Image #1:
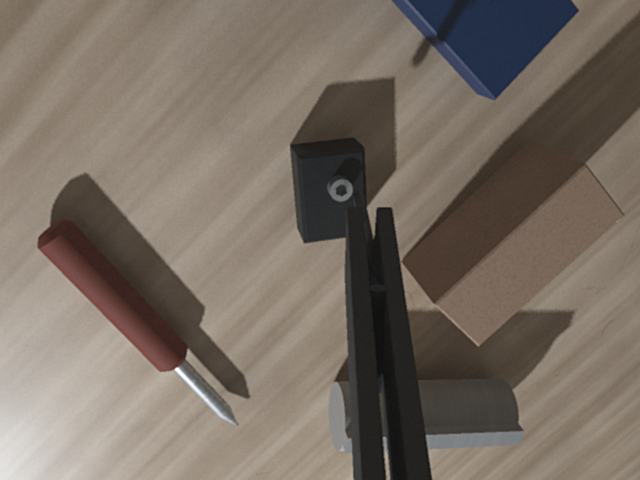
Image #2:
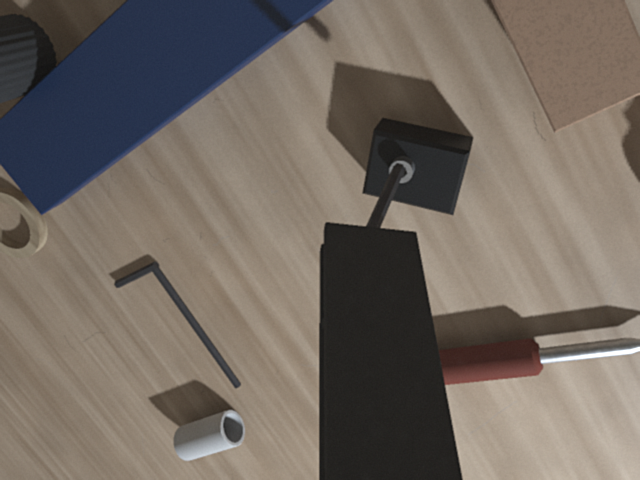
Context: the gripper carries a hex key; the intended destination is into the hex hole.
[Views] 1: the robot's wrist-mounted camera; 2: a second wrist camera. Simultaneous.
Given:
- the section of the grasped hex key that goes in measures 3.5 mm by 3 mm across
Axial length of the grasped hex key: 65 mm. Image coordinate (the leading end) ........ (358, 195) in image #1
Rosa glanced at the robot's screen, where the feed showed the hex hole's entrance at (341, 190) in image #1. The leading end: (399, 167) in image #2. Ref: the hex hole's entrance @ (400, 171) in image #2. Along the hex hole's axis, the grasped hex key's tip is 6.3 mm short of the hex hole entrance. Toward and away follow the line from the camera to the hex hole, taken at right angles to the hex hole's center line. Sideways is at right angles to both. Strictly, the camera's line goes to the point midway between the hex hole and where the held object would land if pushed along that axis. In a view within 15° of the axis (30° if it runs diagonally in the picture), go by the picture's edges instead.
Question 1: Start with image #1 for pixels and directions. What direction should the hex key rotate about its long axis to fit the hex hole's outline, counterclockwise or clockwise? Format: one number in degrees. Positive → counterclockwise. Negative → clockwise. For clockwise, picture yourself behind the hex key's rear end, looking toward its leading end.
4
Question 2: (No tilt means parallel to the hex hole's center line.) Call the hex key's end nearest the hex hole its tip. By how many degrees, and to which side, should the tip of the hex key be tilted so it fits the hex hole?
11° to the left
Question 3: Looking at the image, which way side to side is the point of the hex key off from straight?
Right
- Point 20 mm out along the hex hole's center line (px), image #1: (358, 212)
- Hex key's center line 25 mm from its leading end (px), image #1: (364, 225)
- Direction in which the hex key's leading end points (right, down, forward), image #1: [0.00, -0.38, 0.93]
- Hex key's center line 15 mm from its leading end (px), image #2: (386, 196)
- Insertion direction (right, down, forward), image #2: [0.28, -0.44, 0.85]
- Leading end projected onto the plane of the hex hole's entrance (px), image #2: (402, 160)
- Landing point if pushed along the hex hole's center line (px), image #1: (353, 188)
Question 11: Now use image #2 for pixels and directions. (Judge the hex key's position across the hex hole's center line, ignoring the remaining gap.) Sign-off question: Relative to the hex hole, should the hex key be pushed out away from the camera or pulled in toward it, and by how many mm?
Out away from the camera, 3.5 mm
